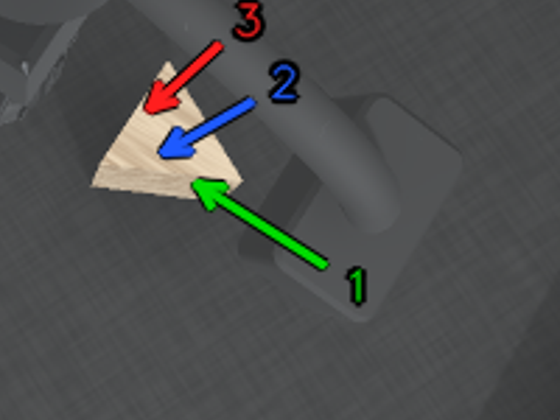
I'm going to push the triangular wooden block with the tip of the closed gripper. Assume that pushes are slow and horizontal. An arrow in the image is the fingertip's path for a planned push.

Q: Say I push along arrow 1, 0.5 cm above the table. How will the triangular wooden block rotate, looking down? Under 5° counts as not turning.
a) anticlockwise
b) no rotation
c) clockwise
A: b

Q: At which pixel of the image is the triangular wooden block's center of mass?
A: (161, 148)

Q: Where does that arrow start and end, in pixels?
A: From (323, 264) to (198, 184)
